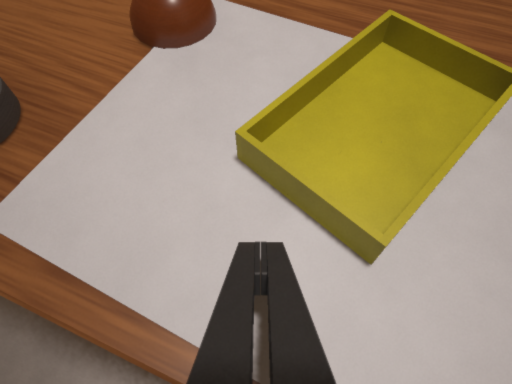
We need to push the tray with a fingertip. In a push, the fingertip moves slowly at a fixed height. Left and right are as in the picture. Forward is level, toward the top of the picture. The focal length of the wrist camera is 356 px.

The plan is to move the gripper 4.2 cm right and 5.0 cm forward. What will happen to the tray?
It slides along with almost no turn.

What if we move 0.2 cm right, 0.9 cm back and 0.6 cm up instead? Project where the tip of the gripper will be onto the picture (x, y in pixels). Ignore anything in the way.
(265, 265)

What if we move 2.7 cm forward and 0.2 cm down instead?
(260, 200)

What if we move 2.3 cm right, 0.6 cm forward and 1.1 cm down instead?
(308, 247)

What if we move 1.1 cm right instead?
(284, 250)

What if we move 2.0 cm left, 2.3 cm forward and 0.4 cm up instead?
(217, 201)
